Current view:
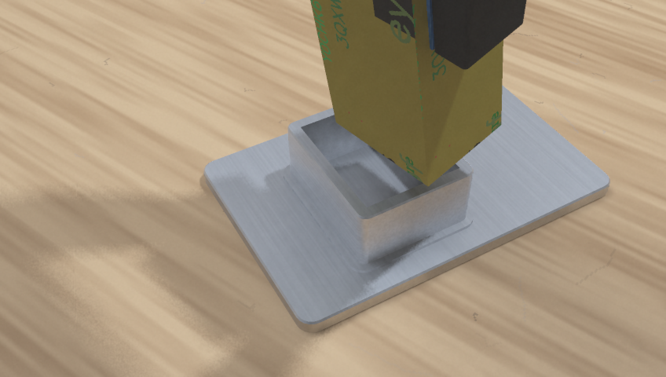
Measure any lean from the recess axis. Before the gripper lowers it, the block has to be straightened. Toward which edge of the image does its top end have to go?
Right
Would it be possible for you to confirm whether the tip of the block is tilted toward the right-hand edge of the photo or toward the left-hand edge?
It is tilted toward the right-hand edge.
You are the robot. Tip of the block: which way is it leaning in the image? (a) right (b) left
a
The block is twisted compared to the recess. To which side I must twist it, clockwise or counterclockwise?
Clockwise
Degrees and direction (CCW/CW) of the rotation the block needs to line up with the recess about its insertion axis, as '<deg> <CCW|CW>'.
12.0 CW
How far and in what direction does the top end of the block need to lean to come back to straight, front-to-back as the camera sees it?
5.9° away from the camera
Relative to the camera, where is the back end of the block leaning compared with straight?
Toward the camera
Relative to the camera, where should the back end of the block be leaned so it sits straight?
Away from the camera
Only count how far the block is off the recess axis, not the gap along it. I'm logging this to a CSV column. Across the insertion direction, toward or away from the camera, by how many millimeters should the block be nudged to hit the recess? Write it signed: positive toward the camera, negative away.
-5
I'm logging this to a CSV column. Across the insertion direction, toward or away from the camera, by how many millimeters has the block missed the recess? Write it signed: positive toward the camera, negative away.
5
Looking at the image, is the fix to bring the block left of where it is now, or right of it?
The fix is to bring it left.
